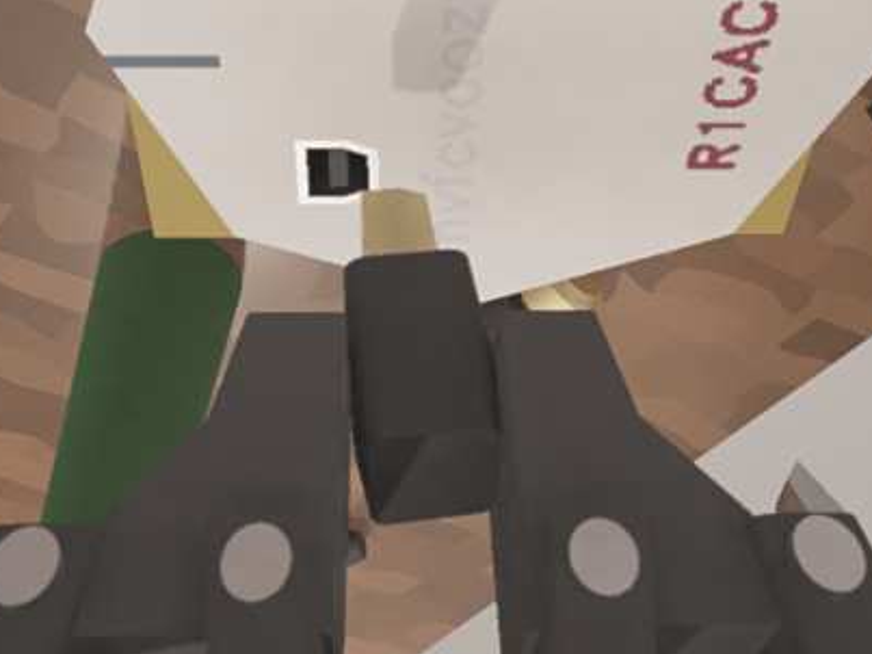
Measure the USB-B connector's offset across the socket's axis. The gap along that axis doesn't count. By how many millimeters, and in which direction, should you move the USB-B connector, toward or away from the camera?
3.7 mm away from the camera

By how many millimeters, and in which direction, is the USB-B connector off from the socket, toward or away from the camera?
3.7 mm toward the camera

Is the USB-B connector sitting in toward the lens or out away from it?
in

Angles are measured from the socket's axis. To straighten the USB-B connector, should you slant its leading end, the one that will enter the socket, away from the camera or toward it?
toward

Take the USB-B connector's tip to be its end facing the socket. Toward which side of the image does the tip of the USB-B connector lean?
Left

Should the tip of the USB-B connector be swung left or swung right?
It should be swung right.

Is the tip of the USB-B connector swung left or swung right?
It's swung left.

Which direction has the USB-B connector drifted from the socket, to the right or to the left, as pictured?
It has drifted to the right.

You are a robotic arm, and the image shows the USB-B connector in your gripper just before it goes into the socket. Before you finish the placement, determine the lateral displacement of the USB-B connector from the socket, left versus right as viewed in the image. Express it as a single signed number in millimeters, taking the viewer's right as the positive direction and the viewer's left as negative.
+6.6 mm

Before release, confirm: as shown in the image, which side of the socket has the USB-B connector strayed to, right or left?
Right
